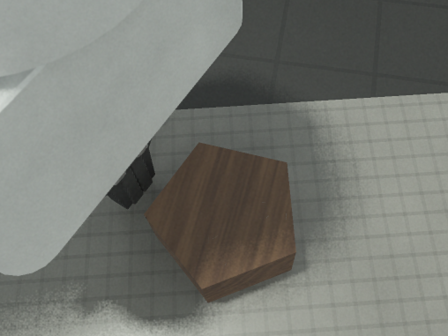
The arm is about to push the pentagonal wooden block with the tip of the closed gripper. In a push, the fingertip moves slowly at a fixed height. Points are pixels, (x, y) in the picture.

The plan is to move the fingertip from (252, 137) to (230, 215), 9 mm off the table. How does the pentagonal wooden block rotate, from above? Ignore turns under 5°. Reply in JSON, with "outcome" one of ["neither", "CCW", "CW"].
{"outcome": "neither"}
